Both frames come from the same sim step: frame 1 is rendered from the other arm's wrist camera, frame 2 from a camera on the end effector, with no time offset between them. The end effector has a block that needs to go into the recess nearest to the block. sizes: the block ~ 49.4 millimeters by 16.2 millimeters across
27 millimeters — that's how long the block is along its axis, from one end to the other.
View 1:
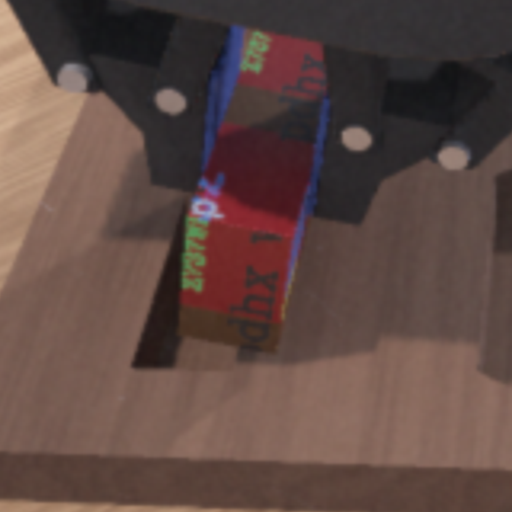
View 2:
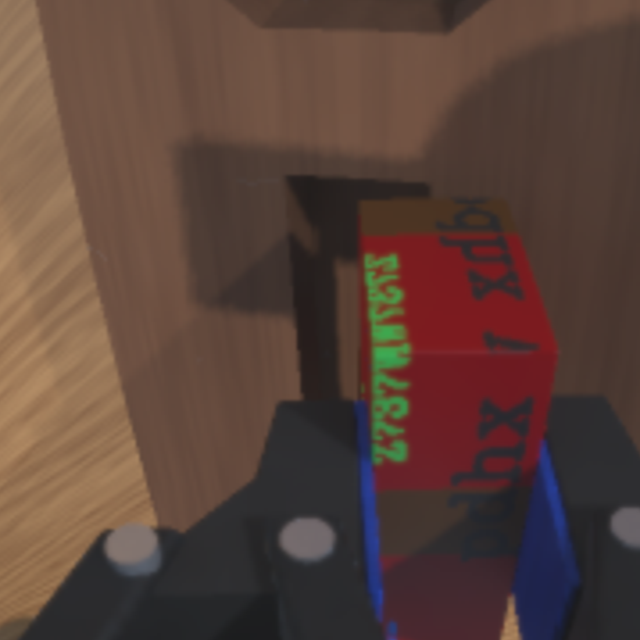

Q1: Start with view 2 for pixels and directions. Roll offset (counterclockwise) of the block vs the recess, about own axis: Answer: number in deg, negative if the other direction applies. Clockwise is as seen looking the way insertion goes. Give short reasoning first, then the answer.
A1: Across its leading end, its midline runs from [358, 373] to [486, 371]
Matched to the recess, that would run from [358, 374] to [486, 369]
So it's rolled about 1° clockwise
Final answer: -1
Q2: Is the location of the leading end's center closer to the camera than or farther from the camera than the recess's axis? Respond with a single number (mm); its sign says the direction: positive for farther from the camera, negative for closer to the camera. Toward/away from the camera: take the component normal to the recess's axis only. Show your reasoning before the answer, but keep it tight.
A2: View 2: leading end at [422, 372], recess at [361, 349]
View 1: leading end at [258, 239], recess at [213, 259]
Let g be the gap along the axis, d the offset away from view 2's camera, and s the offset to the right in view 2
s ≈ 8.4 mm
In view 2 it looks 0.7 mm out along the axis: 0.64 g + 0.77 d - 0.04 s = 0.7
In view 1 it looks 1.7 mm out along the axis: 0.72 g - 0.6 d - 0.35 s = 1.7
Solving: g = 4.5 mm, d = -2.4 mm
Final answer: -2.4
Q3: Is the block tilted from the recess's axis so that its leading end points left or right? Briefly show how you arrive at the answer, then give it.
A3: Leading end at [422, 372]
20 mm back along its center line: [440, 487]
If it were straight, that would be at [400, 487]
The difference has a component of 39.0 px right
At about 9.07 px/mm, that's 39.0 / 9.07 = 4.3 mm
Its back end leans asin(4.3 / 20) = 12° that way, so its leading end points left
Final answer: Left
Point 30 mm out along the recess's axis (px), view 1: [185, 131]
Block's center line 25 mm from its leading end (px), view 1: [272, 133]
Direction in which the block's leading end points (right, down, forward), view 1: [-0.18, 0.76, 0.62]
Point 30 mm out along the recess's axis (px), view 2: [313, 520]
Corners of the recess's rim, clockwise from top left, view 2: [283, 174], [431, 183], [421, 488], [308, 475]
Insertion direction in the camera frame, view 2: [0.18, -0.74, 0.65]
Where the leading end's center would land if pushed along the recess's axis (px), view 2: [427, 350]
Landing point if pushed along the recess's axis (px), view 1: [261, 257]
